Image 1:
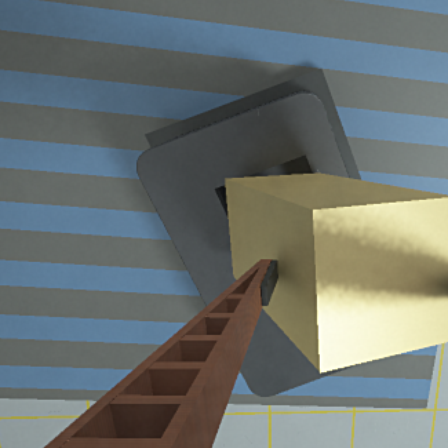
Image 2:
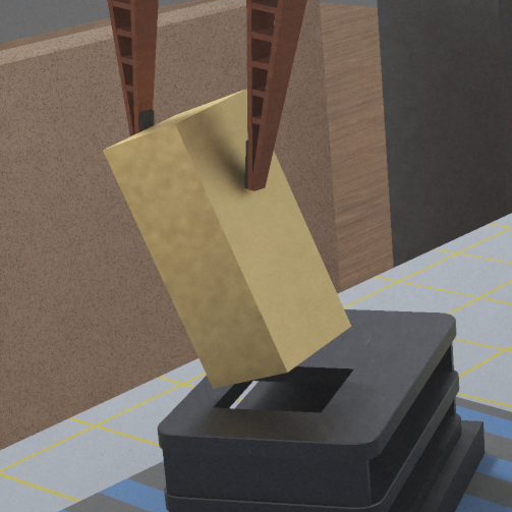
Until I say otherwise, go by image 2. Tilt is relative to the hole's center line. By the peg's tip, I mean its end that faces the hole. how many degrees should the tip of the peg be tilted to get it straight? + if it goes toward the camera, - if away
-9°
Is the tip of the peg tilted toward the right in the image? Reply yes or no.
yes
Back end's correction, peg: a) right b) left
a
